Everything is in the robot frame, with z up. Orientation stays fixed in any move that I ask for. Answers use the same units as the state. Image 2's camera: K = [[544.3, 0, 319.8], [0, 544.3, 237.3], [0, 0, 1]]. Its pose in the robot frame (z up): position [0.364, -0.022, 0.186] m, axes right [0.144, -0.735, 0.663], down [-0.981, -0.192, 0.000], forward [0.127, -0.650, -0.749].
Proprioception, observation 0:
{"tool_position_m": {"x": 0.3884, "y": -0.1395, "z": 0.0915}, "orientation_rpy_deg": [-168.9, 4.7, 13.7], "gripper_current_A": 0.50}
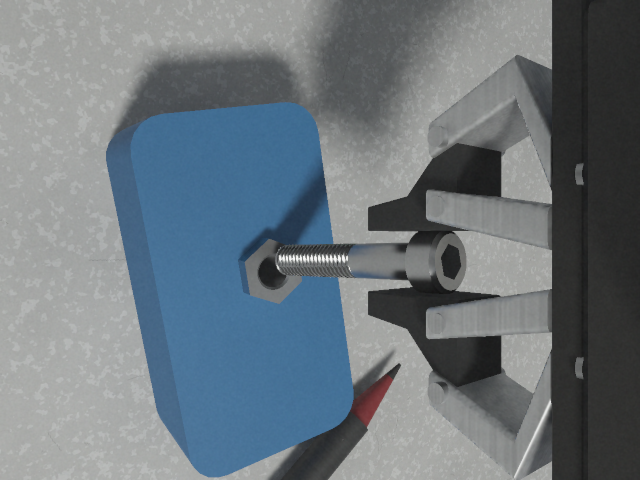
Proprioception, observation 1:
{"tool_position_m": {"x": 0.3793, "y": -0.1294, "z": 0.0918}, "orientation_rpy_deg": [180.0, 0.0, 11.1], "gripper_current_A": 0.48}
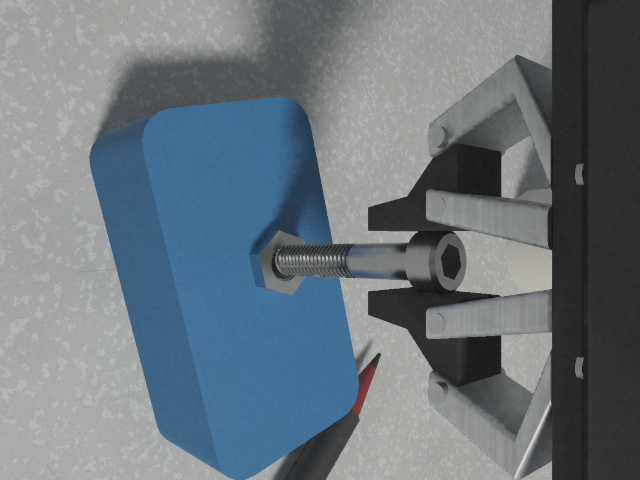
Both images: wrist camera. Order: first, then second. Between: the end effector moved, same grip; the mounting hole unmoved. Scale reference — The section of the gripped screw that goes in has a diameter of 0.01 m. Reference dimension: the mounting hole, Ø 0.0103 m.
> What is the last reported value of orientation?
[180.0, 0.0, 11.1]
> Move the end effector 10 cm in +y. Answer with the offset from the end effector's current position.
{"x": 0.0000, "y": 0.1000, "z": 0.0000}
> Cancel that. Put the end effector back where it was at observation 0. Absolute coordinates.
{"x": 0.3884, "y": -0.1395, "z": 0.0915}
